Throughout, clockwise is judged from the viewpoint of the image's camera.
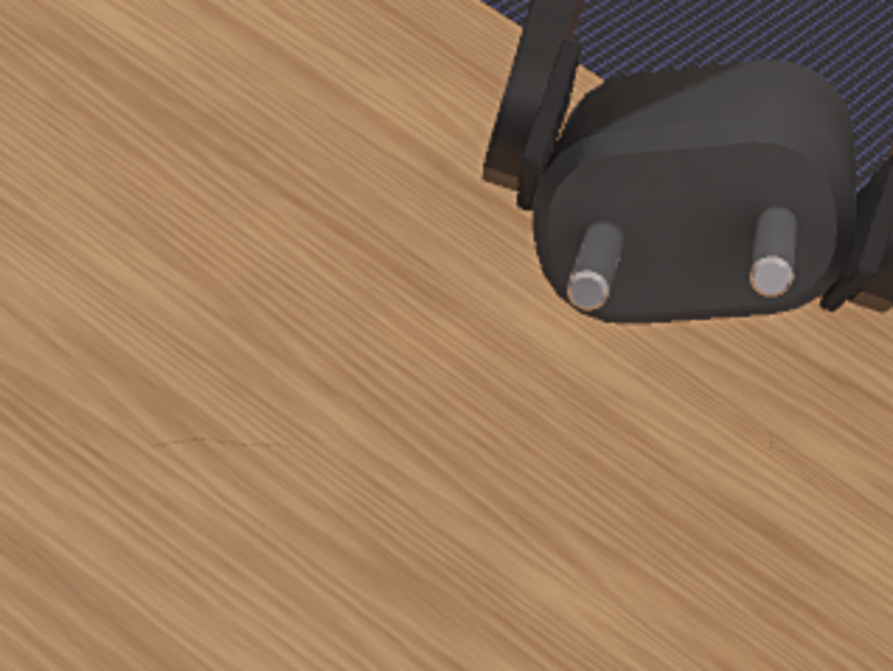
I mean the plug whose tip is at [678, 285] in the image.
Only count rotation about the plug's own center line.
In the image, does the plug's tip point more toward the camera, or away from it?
toward

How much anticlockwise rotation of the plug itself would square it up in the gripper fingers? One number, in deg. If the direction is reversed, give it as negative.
-24
